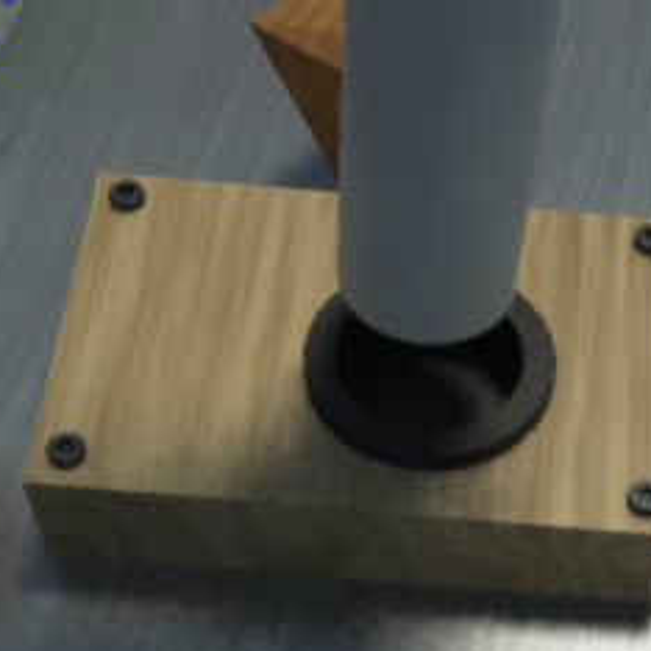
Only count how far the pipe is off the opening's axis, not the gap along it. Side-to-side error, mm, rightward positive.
-1 mm
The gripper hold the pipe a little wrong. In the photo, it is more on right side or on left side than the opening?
Left side
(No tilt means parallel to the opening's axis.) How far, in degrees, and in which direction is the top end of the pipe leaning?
3° to the right
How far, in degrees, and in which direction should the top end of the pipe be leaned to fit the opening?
3° to the left
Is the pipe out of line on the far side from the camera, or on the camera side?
On the far side from the camera, 5 mm.
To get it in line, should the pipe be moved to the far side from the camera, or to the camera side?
To the camera side, 5 mm.
